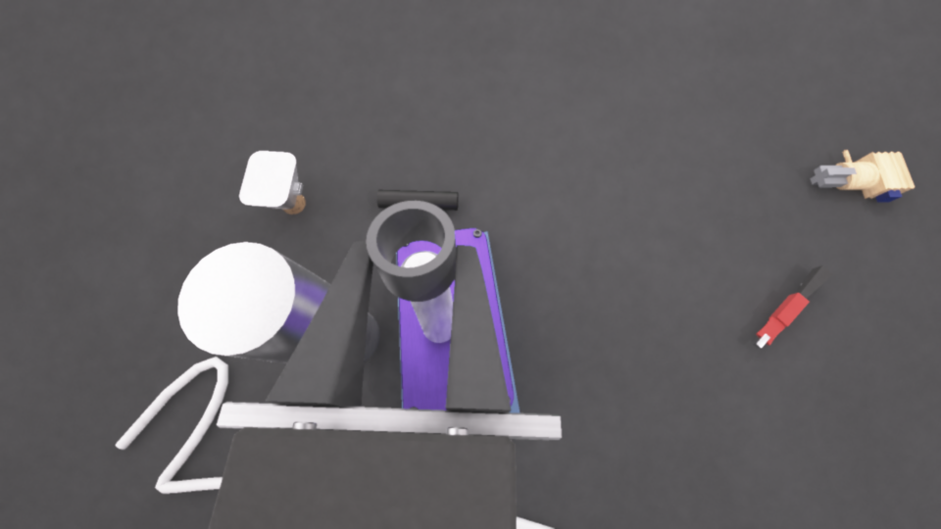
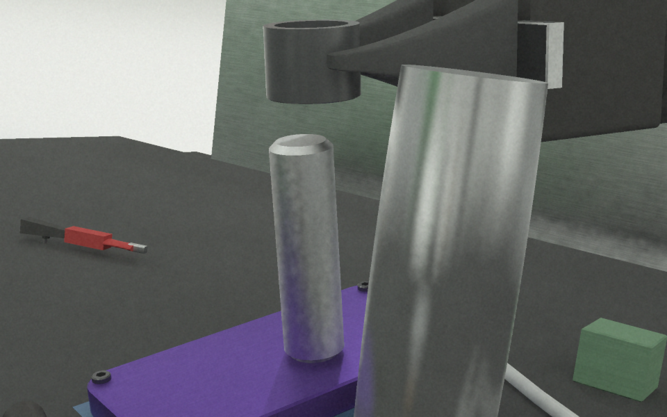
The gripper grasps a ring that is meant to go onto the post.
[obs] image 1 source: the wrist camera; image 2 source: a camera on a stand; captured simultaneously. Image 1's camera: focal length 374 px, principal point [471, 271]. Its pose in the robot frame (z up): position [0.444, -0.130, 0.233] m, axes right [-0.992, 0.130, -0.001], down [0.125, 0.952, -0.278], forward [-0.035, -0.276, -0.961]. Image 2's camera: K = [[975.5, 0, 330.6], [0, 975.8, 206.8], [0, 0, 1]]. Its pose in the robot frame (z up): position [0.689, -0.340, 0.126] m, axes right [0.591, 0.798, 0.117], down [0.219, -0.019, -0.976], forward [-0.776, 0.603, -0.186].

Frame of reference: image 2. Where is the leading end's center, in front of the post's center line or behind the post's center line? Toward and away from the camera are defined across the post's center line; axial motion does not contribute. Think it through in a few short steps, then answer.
Image 2: leading end at [313, 96], post at [300, 140]
Image 1: leading end at [419, 266], post at [422, 268]
Let g be the gap along the axis, d the offset away from image 2's camera, and s the offset to the right in image 2
s ≈ 4.7 mm
In image 2 it looks 12.6 mm out along the axis: 0.97 g + 0.24 d = 12.6
In image 1 it looks 1.0 mm out along the axis: 0.5 g - 0.61 d - 0.61 s = 1.0
Solving: g = 12.1 mm, d = 3.6 mm
Answer: behind
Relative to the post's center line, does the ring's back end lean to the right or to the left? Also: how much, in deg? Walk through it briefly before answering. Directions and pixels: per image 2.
Leading end at [313, 96]
20 mm back along its center line: [311, 26]
If it were straight, that would be at [309, 27]
The difference has a component of 1.9 px to the right
At about 3.49 px/mm, that's 1.9 / 3.49 = 0.5 mm
Its back end leans asin(0.5 / 20) = 1° that way, so its leading end points to the left
Answer: right, 1 deg
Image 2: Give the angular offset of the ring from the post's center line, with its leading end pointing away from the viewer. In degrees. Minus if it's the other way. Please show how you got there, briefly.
If it were straight, the ring would be seen about 79° from end-on
It's seen about 81° from end-on
Its back end leans 81 - 79 = 2° away from the viewer, so its leading end points toward the viewer
Answer: -2
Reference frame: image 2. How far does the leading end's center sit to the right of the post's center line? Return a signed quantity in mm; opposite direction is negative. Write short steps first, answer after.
Leading end at [313, 96], post at [300, 140]
Gap along the axis ≈ 12.1 mm
Pushed straight on, it lands at [316, 136]
Its miss has a component of 15.9 px to the right
Scale that way ≈ 3.4 px/mm
Offset = 15.9 / 3.4 = 4.7 mm
Answer: +4.7
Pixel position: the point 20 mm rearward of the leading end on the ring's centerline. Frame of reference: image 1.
[411, 237]
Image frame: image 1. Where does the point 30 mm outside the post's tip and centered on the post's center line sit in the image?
[409, 224]
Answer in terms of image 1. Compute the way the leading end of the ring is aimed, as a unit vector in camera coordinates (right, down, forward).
[0.01, 0.44, 0.90]
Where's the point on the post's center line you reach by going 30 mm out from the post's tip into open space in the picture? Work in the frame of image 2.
[293, 37]
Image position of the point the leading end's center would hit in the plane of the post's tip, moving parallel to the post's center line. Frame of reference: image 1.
[424, 281]
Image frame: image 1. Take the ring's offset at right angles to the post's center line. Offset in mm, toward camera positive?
5.8 mm
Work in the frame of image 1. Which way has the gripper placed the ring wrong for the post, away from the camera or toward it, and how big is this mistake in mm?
Toward the camera, 5.8 mm.
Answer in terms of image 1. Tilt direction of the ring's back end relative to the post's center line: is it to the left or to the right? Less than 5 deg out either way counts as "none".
none
